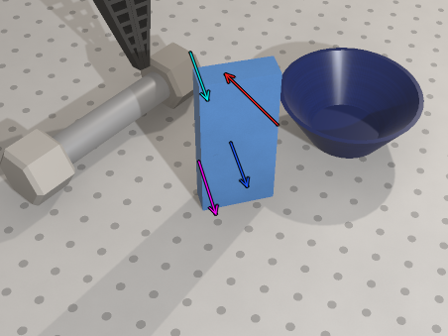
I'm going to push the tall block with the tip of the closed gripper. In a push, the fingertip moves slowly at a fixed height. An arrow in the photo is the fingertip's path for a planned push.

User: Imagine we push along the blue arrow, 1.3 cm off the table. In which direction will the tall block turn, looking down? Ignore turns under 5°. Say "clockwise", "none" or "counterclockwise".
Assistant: clockwise
